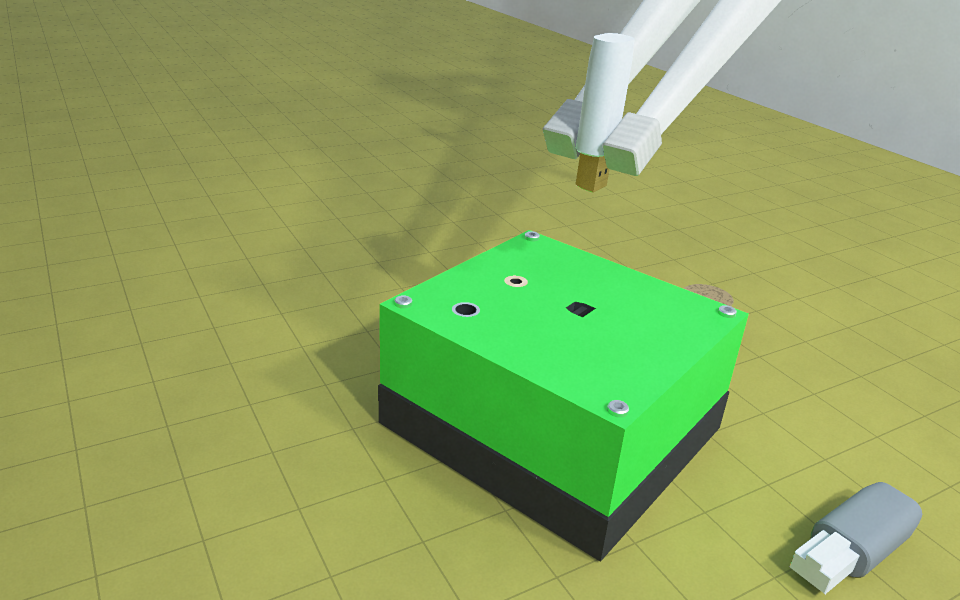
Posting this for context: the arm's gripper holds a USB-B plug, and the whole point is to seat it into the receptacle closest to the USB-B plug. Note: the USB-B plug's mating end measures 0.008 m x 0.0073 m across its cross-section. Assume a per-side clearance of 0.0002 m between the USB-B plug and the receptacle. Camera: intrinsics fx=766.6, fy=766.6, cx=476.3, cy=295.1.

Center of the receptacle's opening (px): (579, 308)
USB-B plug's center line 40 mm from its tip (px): (611, 55)
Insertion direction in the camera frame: [-0.06, 0.87, 0.49]
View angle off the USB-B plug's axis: 68°
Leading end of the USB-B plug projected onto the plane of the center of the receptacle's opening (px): (574, 300)

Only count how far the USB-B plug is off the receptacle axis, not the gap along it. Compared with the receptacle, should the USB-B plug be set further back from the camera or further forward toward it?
Further forward

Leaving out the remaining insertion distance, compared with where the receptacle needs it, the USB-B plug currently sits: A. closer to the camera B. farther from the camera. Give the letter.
B

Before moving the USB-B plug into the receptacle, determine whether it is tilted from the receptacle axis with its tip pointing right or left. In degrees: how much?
Left, 1°

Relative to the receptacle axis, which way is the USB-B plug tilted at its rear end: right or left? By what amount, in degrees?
Right, 1°
